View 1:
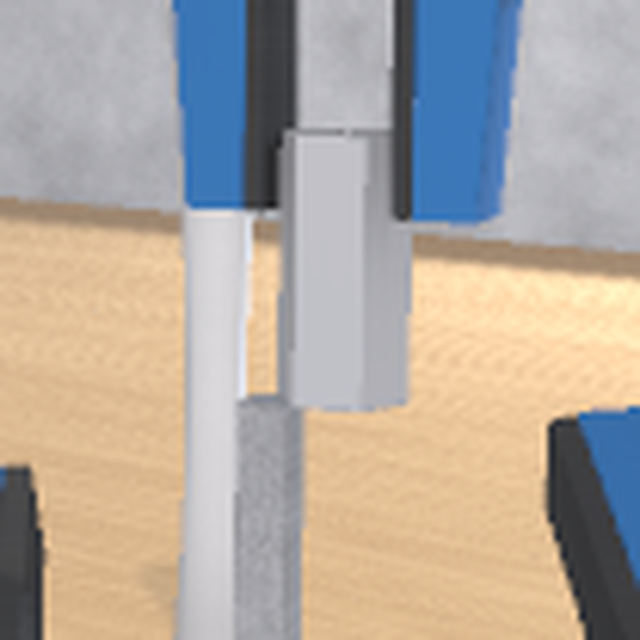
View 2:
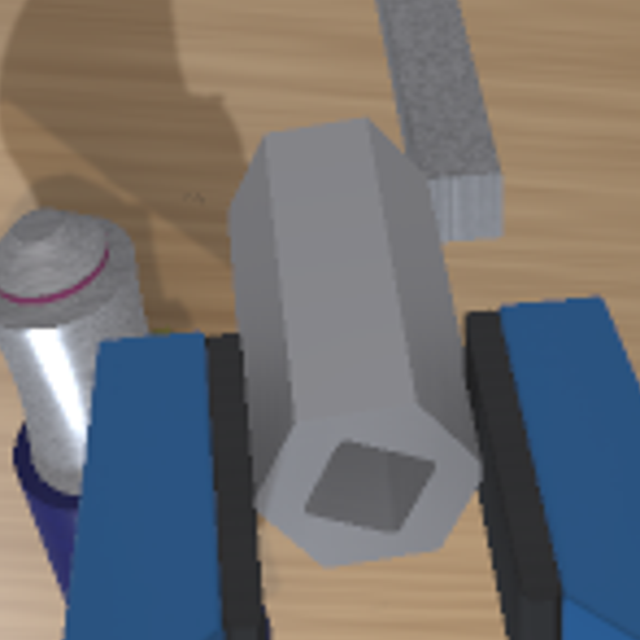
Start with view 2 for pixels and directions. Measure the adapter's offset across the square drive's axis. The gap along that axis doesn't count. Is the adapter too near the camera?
Yes
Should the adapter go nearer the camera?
No
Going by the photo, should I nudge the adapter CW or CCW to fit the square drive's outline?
Nudge it 24.5° CCW.
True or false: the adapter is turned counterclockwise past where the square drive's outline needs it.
False
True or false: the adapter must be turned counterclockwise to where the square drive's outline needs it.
True
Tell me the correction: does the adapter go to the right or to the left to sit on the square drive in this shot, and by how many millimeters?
To the right, 9.9 millimeters
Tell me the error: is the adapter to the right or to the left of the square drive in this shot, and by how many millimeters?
To the left, 9.9 millimeters
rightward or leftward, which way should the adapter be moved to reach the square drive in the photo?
rightward
